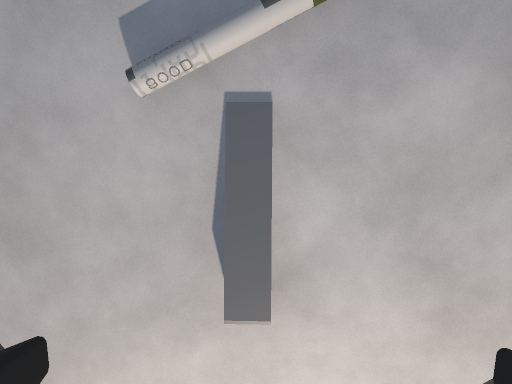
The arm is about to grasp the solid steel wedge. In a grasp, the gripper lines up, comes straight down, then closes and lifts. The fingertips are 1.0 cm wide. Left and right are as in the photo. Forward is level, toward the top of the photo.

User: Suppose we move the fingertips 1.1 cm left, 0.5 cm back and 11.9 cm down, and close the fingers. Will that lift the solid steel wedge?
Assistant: Yes
